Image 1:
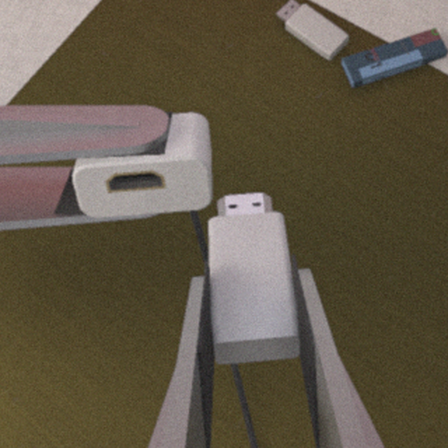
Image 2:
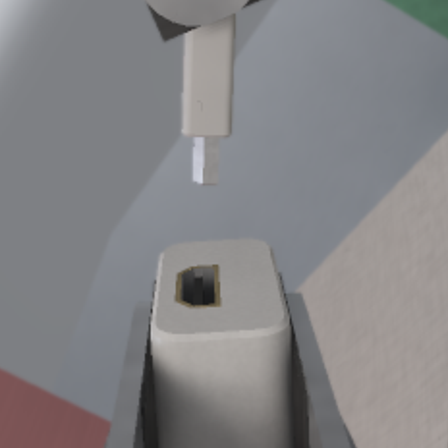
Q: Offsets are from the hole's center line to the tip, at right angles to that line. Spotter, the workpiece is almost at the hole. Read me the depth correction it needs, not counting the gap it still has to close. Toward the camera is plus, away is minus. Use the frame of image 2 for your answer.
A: +29 mm

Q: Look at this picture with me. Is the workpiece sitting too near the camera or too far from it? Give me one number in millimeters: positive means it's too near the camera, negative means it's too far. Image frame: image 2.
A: -29 mm

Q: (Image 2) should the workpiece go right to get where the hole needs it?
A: no

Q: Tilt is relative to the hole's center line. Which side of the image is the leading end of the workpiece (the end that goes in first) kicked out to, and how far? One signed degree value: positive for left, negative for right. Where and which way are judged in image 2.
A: 5°

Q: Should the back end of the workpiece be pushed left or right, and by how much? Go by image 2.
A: Left, 5°
